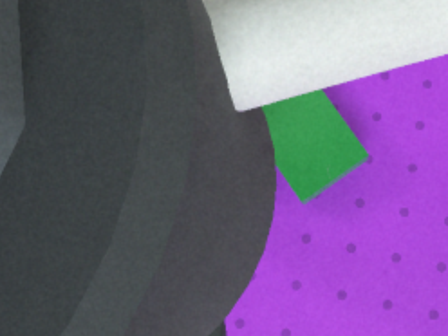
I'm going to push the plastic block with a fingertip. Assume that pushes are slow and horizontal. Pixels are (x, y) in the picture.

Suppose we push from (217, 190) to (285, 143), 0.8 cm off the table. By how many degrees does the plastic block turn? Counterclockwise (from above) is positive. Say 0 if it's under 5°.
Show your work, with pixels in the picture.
In the picture, it goes mostly right.
The center of mass is at (301, 132).
The push's line passes through the center of mass.
Pushing right, through the center of mass, slides it with almost no turn.
Answer: 0
